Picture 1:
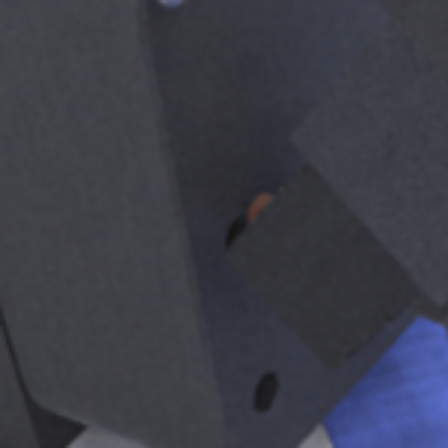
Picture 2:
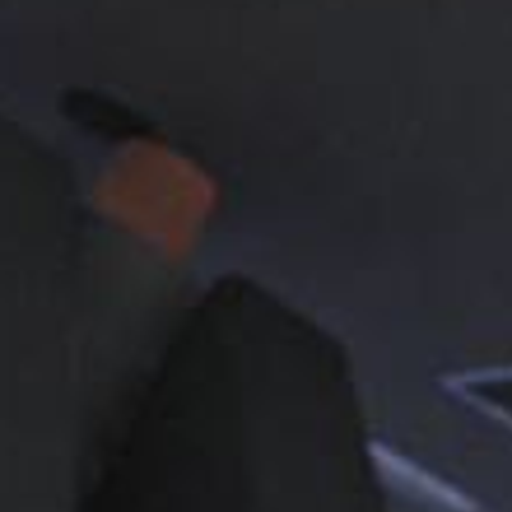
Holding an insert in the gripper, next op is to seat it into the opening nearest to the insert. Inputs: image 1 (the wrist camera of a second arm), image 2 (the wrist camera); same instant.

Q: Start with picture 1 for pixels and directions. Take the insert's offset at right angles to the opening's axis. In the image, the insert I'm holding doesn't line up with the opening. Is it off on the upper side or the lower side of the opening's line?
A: upper

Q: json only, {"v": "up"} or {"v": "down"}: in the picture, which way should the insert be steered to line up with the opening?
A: {"v": "down"}

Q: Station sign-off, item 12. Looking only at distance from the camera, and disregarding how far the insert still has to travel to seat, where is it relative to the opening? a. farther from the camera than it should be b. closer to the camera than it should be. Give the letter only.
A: a

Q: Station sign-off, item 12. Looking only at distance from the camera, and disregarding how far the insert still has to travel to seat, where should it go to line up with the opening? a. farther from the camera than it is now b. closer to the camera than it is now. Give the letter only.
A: b

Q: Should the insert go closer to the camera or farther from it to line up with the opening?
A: Closer
